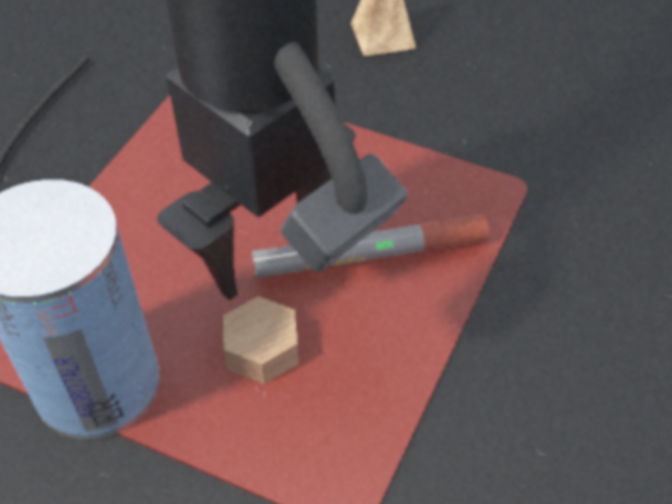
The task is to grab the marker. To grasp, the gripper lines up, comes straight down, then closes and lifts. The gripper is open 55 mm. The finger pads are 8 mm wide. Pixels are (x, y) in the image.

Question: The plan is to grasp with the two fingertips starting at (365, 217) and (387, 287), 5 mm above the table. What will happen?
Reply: It's held firmly, and lifts cleanly.
